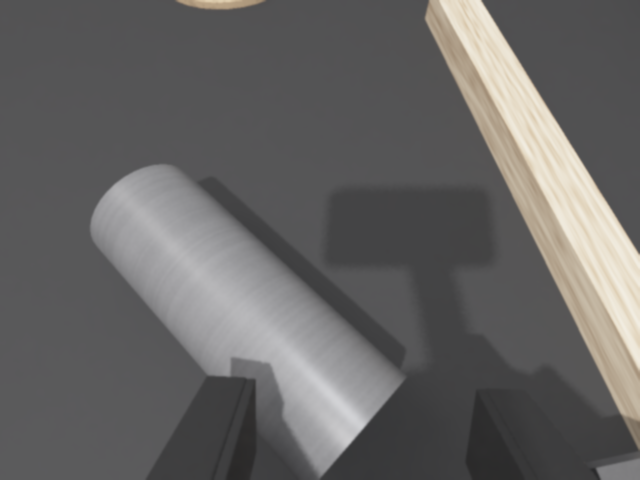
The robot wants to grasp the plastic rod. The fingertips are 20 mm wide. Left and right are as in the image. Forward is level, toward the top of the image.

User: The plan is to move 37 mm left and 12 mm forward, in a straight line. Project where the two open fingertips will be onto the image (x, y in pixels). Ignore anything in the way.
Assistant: (111, 365) and (312, 374)

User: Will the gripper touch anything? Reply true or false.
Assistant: true

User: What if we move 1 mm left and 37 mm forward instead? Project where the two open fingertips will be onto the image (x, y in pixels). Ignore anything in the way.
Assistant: (262, 272) and (442, 280)

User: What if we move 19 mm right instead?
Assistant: (335, 415) and (549, 425)

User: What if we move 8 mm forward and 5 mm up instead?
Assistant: (256, 376) and (470, 386)

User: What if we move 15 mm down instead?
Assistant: (263, 423) and (451, 432)

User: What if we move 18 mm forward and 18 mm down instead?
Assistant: (268, 356) and (439, 364)
